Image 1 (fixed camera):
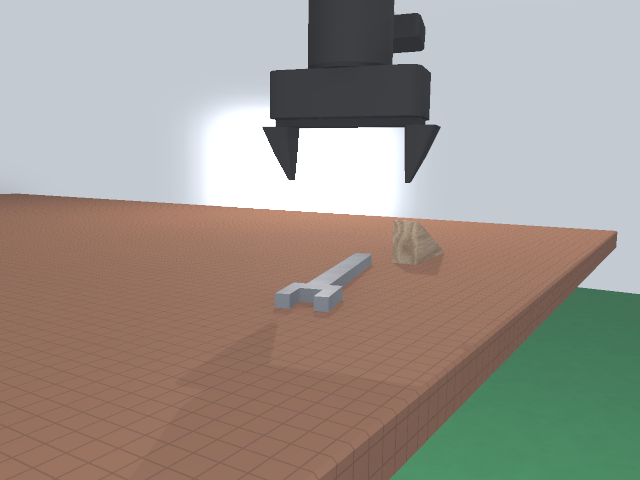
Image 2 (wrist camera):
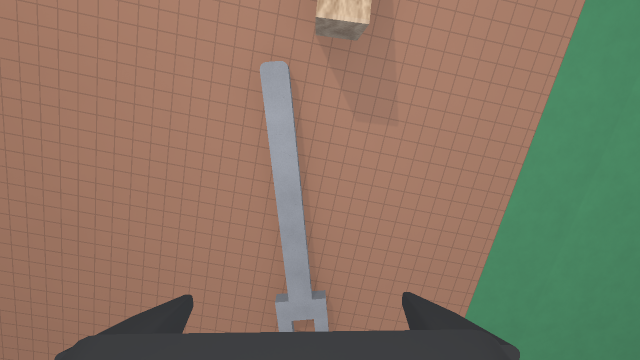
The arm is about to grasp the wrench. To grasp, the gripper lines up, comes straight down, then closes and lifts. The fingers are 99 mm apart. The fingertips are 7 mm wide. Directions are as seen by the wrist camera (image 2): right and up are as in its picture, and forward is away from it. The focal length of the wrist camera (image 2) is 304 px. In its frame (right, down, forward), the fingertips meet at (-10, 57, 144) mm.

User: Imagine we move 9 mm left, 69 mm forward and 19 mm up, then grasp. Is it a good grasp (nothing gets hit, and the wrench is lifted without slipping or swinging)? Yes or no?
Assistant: No

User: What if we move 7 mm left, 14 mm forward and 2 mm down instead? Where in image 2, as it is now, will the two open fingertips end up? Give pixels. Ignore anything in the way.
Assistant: (190, 294) and (381, 291)

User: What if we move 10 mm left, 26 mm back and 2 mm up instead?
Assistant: (138, 322) and (394, 319)

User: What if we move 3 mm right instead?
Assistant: (200, 300) and (409, 298)
